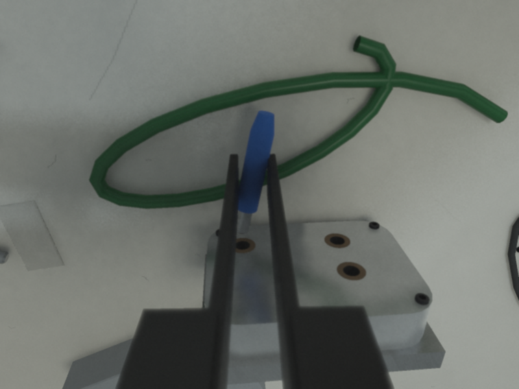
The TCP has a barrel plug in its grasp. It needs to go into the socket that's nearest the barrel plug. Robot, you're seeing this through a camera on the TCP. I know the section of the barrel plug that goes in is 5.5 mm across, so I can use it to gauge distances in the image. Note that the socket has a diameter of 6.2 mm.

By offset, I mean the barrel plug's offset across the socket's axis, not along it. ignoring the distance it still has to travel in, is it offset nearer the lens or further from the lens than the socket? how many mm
further from the lens, 2.6 mm
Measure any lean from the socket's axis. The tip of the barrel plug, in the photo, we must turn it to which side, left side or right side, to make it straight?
right
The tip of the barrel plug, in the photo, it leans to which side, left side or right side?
left
